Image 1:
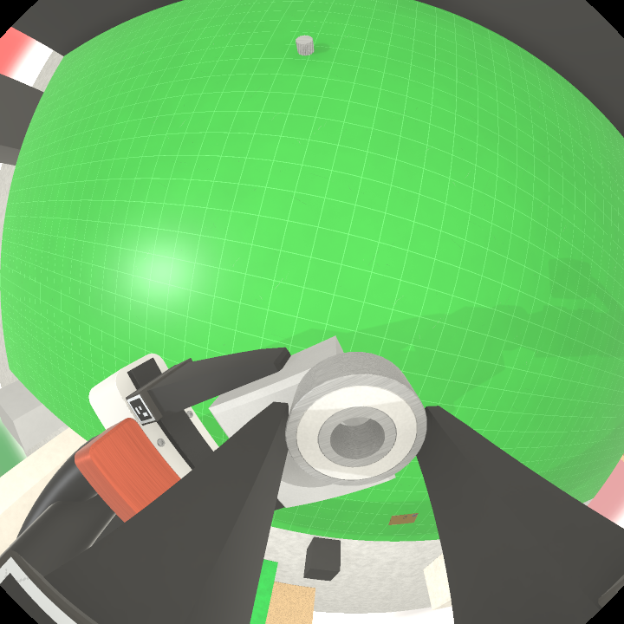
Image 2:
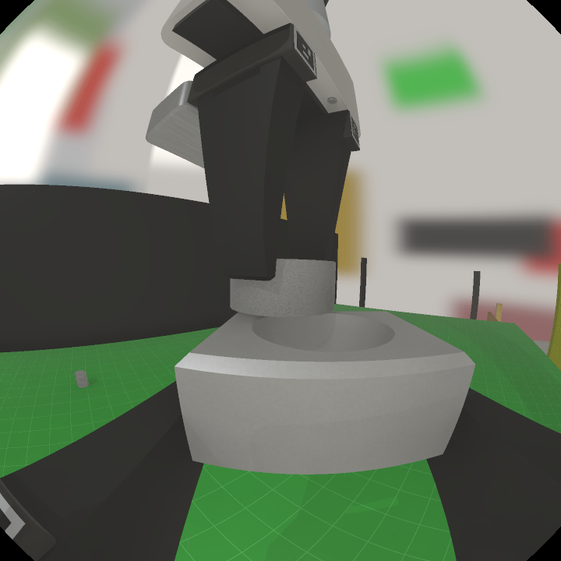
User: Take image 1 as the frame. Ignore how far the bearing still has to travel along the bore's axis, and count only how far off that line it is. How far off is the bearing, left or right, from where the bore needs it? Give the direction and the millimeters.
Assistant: 16.5 mm right

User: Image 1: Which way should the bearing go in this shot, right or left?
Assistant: It should go left.

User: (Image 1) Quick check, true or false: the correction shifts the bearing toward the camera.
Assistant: False
